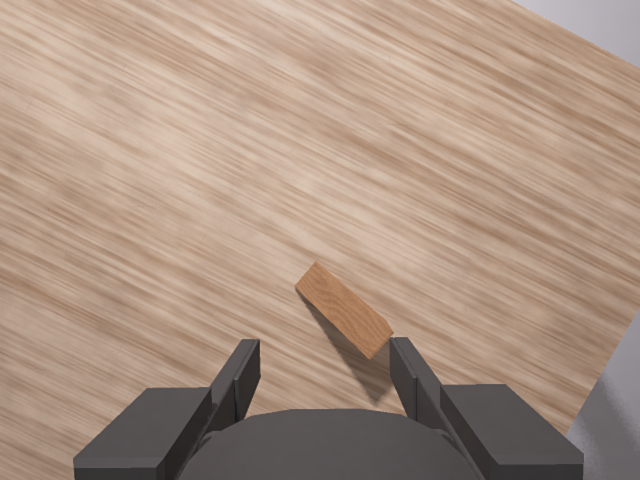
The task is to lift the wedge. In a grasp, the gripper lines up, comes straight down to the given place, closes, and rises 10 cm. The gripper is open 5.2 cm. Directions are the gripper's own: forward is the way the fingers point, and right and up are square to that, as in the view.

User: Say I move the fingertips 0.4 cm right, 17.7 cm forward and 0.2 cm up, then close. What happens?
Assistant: It slips out of the fingers as they lift.
